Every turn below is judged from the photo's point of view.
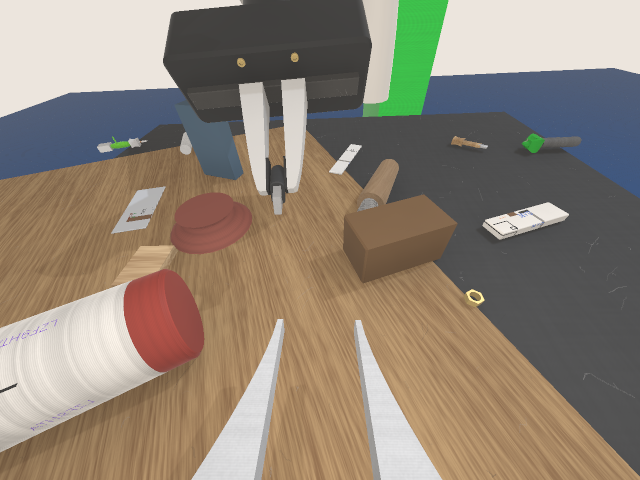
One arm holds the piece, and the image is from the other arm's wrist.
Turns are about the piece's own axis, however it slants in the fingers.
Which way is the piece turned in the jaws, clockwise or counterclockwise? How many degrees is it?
Clockwise, 6.4°
